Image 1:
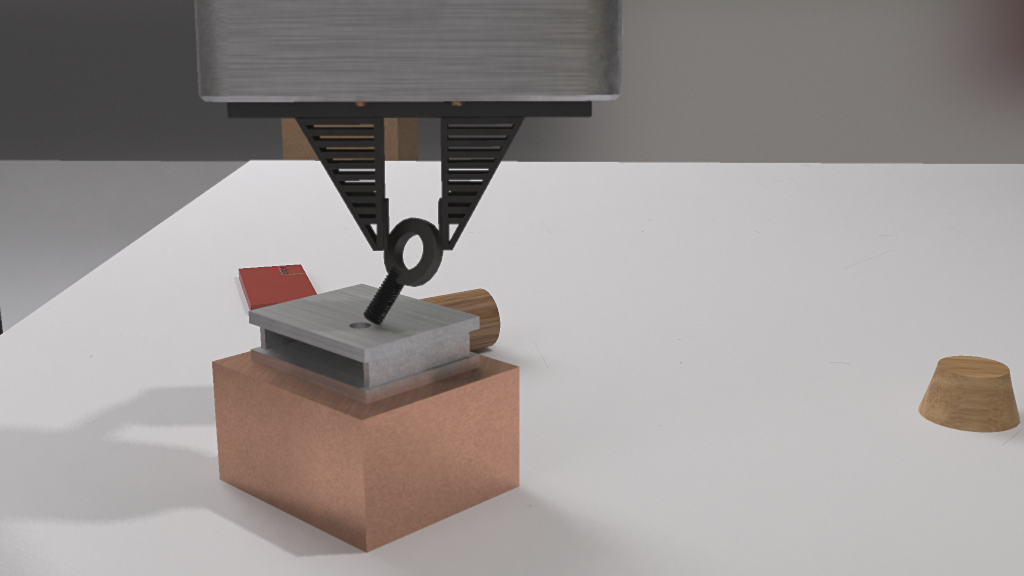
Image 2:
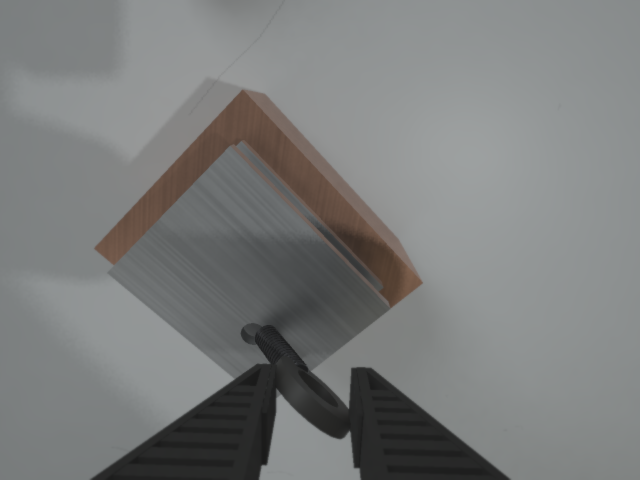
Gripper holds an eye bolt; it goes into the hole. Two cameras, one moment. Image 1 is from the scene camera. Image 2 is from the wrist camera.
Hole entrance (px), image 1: (360, 325)
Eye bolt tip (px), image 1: (371, 319)
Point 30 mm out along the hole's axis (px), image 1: (357, 247)
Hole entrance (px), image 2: (253, 334)
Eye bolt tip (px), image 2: (265, 335)
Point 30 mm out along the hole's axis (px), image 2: (233, 399)
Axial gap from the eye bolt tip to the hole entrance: 2.0 mm
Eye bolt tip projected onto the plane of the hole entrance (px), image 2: (266, 331)
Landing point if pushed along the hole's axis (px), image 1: (372, 324)

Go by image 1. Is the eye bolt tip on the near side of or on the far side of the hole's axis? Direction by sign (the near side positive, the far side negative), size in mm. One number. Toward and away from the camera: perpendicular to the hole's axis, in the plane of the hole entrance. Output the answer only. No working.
-0.7

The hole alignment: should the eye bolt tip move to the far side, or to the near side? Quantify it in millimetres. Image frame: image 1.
Near side, 0.7 mm

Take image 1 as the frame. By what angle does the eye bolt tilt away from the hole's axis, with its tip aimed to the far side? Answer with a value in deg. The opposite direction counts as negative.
+6

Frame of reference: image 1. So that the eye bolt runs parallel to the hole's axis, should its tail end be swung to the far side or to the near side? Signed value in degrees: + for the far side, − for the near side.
+6

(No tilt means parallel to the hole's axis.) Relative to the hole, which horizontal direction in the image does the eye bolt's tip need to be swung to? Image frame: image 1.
Right

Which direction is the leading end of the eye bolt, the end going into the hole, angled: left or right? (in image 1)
left

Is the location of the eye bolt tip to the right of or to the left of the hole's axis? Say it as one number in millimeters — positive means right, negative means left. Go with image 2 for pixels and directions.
+3.9
